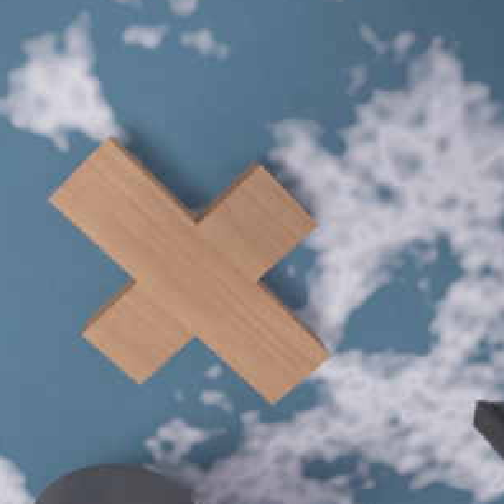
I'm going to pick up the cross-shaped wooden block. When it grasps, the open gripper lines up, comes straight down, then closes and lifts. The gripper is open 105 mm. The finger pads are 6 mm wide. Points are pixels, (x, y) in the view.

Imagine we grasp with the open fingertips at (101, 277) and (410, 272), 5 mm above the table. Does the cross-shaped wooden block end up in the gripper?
Yes
